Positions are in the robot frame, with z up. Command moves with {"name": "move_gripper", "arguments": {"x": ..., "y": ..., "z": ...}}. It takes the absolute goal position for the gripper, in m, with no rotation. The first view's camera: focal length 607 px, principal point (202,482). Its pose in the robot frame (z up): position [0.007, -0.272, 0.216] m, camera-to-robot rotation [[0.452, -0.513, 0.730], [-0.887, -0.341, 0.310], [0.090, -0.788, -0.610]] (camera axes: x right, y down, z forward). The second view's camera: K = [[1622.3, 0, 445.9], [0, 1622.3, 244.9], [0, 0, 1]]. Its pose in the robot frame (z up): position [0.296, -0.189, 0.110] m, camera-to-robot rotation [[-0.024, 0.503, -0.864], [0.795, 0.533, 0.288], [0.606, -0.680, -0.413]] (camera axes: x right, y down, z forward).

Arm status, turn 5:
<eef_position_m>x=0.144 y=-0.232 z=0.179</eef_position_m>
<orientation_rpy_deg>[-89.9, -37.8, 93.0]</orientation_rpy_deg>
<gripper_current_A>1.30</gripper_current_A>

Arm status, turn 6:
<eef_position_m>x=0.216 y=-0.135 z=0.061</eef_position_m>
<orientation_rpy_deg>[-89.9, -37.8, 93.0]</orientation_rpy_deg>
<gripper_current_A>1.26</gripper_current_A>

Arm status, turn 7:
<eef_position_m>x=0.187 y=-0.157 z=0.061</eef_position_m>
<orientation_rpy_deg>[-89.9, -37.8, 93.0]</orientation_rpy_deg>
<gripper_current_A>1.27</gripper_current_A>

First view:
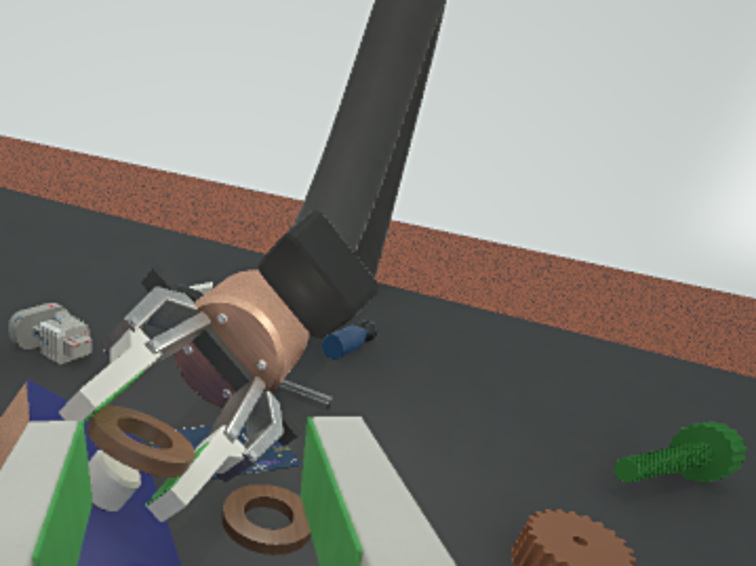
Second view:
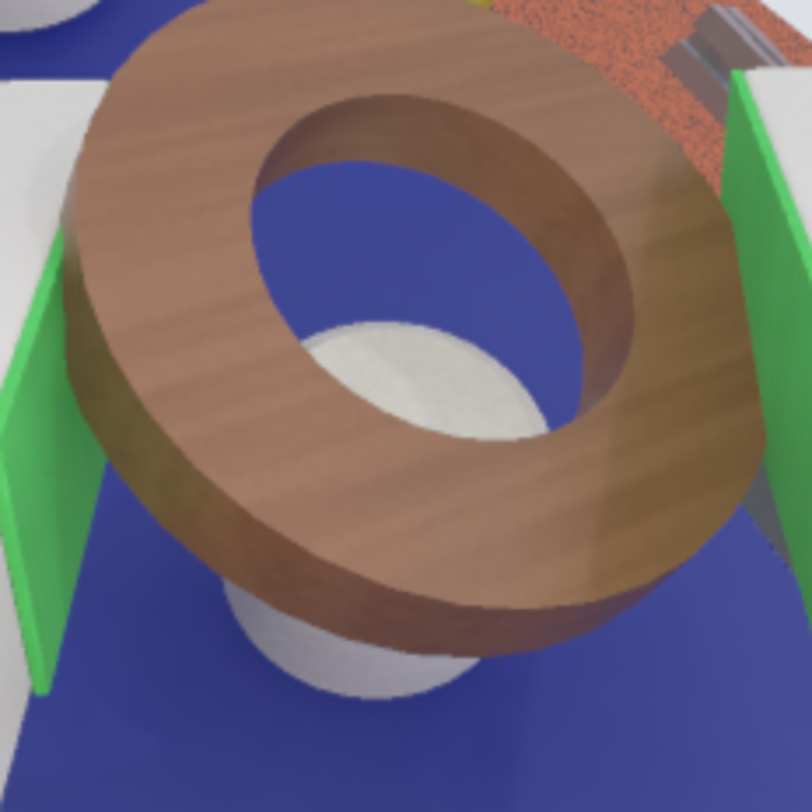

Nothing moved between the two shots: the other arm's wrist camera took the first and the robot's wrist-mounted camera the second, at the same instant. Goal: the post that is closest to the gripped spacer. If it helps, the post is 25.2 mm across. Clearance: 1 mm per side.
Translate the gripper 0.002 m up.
{"name": "move_gripper", "arguments": {"x": 0.187, "y": -0.157, "z": 0.063}}
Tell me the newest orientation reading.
[-89.9, -37.8, 93.0]
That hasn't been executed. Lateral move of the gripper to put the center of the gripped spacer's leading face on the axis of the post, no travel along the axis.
{"name": "move_gripper", "arguments": {"x": 0.189, "y": -0.156, "z": 0.061}}
